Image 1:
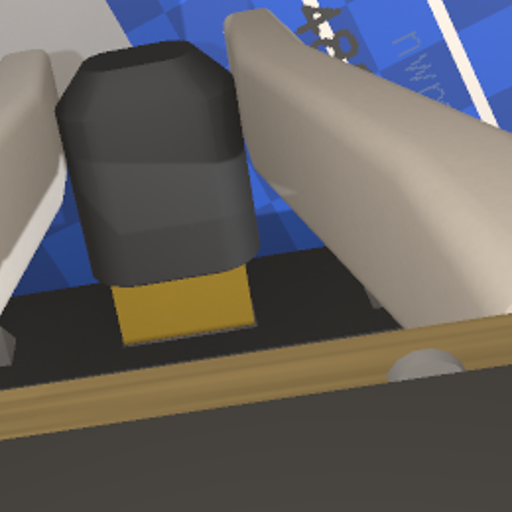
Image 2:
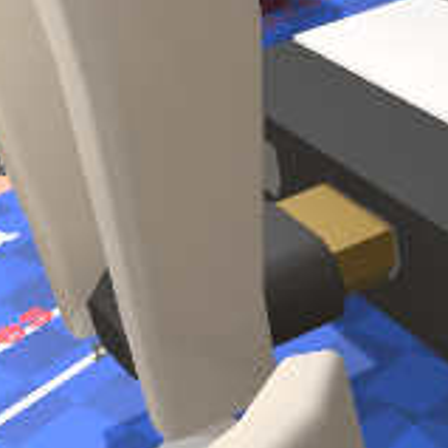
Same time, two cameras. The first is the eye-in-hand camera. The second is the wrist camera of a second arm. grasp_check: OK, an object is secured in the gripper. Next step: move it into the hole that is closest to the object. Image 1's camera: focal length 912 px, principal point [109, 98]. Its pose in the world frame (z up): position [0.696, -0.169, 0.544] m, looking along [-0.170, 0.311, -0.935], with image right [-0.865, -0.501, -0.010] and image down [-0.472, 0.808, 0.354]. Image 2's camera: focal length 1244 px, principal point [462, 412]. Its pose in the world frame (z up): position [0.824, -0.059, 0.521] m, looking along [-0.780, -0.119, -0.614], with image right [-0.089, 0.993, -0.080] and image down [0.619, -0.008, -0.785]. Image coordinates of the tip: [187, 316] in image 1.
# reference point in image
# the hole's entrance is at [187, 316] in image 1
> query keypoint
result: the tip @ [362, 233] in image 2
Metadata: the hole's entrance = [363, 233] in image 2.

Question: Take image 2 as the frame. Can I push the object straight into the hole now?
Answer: Yes. It's lined up and straight, so slide it straight in.
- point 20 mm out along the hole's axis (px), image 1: [167, 209]
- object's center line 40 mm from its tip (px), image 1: [143, 92]
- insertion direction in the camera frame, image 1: [0.19, 0.92, 0.35]
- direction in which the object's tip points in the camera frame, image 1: [0.19, 0.92, 0.35]
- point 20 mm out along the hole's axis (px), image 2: [259, 277]
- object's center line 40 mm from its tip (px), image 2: [146, 324]
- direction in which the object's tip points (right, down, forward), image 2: [0.81, -0.41, 0.42]
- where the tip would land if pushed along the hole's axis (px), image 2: [363, 232]
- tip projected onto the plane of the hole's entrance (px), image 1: [187, 317]
